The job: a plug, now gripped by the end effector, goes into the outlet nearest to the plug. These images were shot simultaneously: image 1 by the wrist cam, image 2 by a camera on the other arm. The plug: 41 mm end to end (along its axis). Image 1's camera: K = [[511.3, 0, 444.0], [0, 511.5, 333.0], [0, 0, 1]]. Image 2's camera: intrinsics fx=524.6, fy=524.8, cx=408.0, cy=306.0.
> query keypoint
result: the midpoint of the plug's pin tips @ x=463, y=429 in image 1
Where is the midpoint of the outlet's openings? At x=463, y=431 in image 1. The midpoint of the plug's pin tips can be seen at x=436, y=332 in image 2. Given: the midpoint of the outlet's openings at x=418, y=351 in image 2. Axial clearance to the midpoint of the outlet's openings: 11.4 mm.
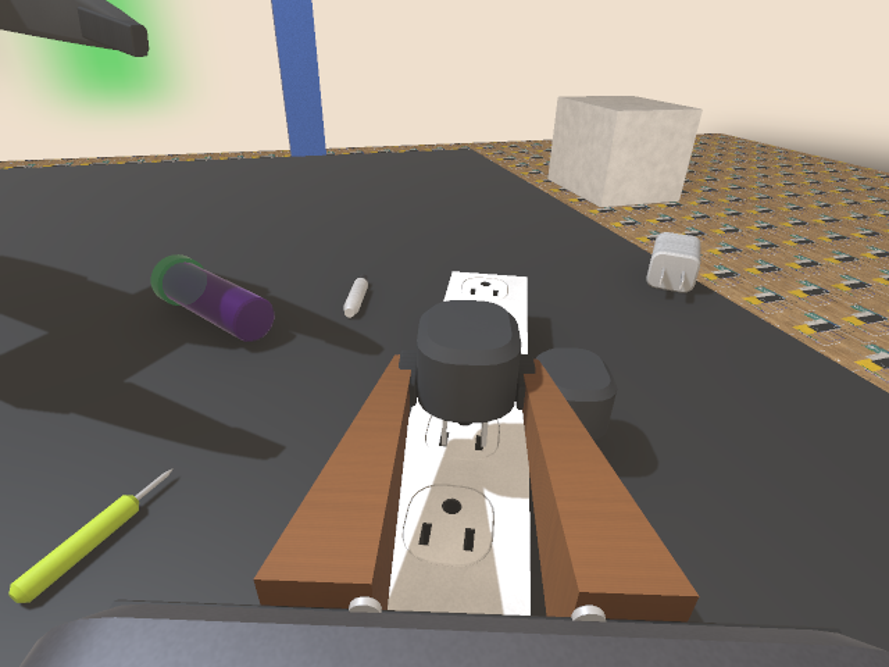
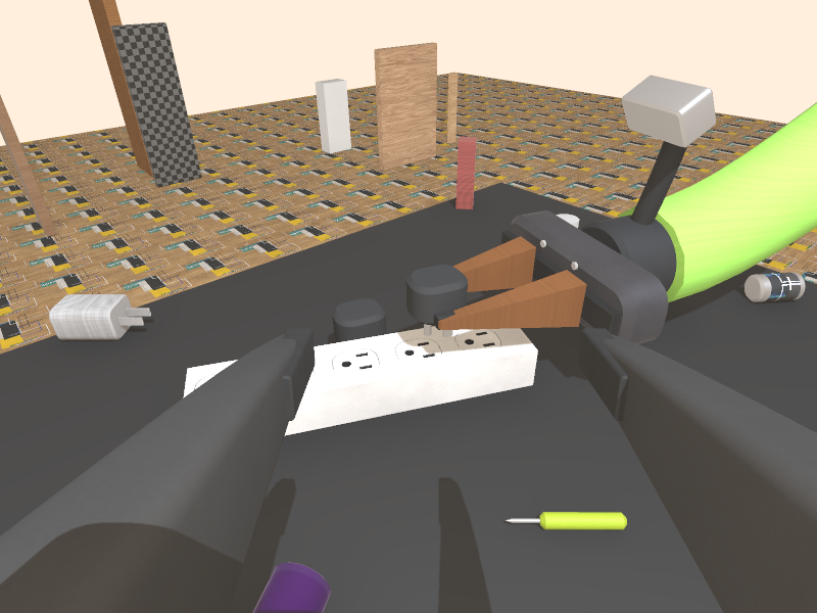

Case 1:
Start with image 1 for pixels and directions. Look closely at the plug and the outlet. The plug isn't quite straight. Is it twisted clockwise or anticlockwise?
anticlockwise
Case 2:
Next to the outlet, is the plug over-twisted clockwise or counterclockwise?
counterclockwise
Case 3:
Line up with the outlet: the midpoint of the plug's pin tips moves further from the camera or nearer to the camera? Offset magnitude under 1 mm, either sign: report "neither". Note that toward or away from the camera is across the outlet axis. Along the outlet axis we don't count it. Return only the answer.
Further
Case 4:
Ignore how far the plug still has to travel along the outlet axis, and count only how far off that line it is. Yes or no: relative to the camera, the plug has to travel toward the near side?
No
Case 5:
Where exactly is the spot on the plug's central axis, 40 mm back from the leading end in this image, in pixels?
x=469, y=325
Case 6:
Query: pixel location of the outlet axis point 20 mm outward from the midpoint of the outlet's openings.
x=465, y=386
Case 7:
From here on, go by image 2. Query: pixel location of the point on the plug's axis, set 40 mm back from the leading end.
x=436, y=276
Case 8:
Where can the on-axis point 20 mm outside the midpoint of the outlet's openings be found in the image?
x=418, y=325
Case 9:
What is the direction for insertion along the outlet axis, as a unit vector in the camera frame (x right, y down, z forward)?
[0.02, 0.84, 0.54]
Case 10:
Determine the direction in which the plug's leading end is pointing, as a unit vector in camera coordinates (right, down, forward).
[0.02, 0.84, 0.54]
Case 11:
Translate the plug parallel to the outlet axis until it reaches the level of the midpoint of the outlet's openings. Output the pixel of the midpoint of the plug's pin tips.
x=435, y=347
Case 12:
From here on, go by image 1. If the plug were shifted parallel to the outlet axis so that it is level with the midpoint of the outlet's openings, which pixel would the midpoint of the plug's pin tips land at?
x=462, y=454
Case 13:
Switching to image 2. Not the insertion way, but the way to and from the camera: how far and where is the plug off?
4.5 mm too far from the camera
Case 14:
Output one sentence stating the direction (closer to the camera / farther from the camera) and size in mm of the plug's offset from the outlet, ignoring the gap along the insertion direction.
The plug is 4.5 mm farther from the camera.
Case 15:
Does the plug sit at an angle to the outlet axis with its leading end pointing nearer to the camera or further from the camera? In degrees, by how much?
0 deg
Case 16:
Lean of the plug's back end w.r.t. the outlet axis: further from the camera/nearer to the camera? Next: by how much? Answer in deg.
0 deg
